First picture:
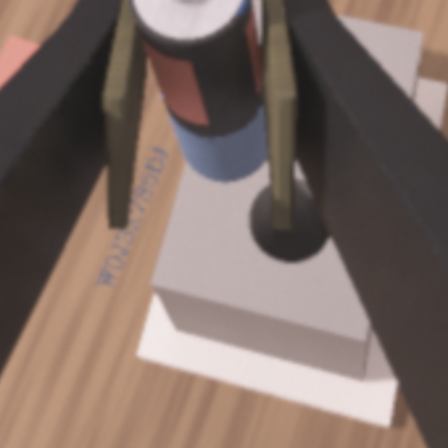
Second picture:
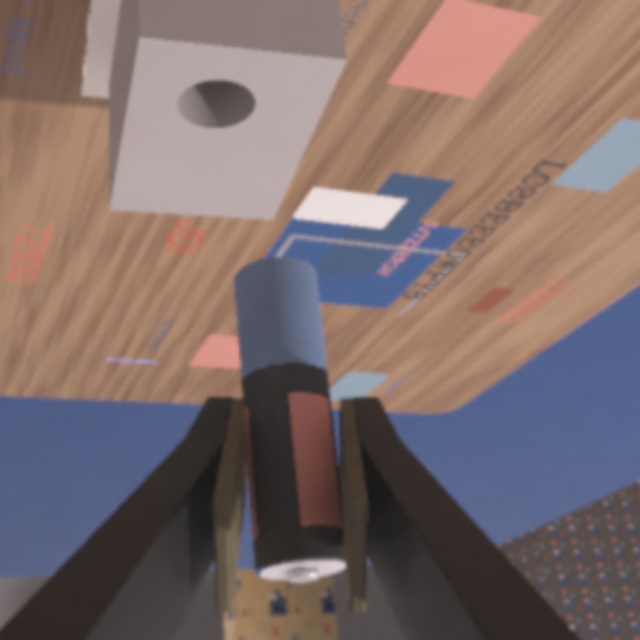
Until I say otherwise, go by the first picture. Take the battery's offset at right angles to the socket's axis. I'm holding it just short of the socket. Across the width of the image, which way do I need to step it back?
To the right.
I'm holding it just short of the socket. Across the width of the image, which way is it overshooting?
To the left.
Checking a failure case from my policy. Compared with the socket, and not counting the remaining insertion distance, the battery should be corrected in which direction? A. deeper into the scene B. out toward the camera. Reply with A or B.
B
